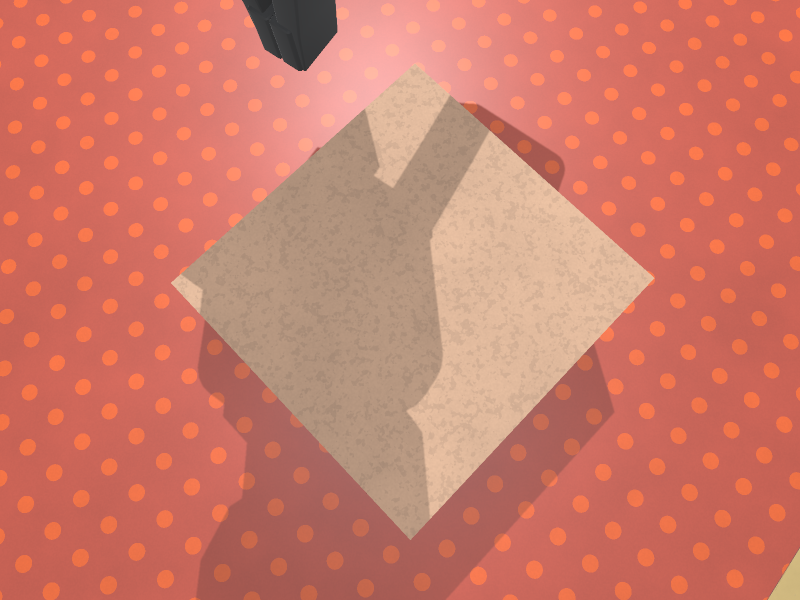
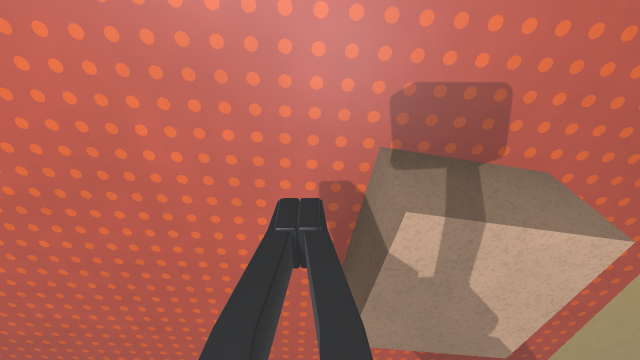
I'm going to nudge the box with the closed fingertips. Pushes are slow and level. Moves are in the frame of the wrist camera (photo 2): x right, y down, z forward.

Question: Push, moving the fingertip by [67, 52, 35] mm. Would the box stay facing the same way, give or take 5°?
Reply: No

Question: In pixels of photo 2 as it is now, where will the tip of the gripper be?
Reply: [416, 296]

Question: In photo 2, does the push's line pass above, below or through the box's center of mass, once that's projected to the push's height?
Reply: Below it
